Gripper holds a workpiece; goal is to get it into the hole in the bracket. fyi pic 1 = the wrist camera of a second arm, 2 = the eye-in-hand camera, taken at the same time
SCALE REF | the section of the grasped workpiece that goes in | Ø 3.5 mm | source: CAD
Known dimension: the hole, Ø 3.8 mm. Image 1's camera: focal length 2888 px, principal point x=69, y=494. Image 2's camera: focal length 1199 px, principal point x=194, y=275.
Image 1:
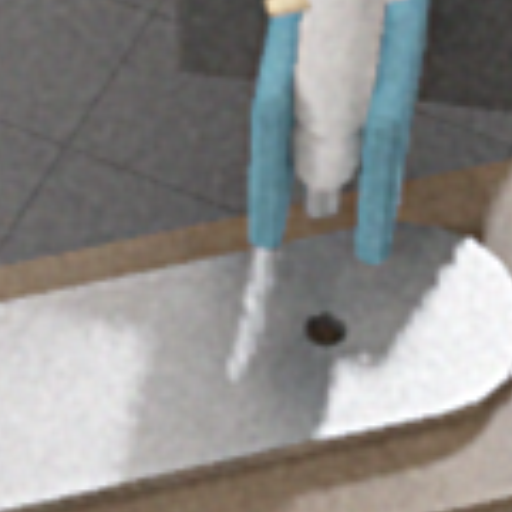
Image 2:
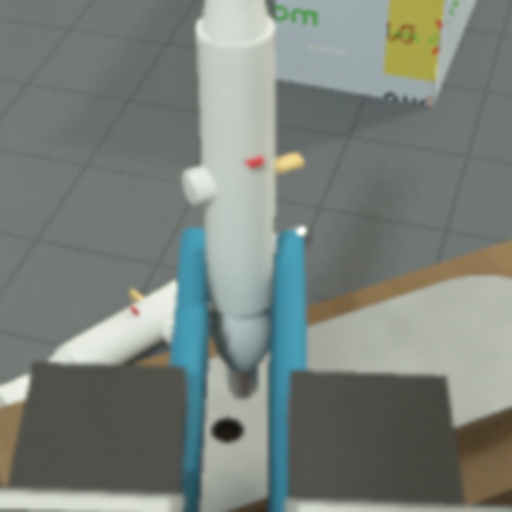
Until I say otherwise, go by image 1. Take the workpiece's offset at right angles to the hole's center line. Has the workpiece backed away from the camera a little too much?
Yes
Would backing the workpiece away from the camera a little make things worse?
Yes
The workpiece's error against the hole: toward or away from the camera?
Away
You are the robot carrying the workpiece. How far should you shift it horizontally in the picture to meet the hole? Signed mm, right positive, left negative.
+1.8 mm
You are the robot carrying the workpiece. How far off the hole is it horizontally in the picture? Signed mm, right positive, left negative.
-1.8 mm
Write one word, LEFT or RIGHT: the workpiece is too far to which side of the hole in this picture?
LEFT
